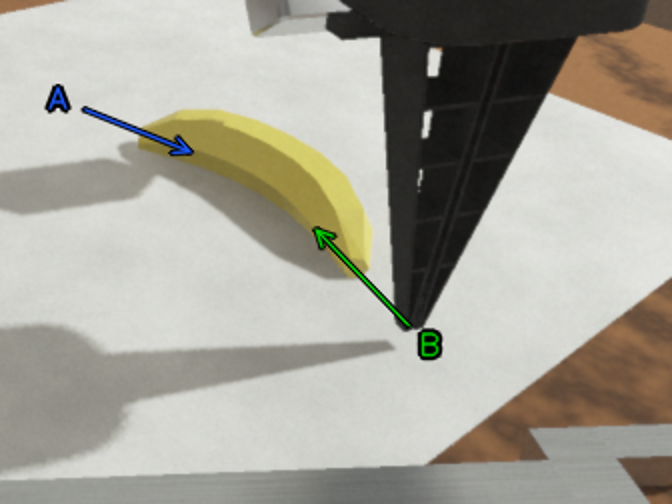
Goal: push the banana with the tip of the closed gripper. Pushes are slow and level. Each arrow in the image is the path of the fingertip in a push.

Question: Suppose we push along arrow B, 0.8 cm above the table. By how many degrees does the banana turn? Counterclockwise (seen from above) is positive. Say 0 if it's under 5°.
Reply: 0
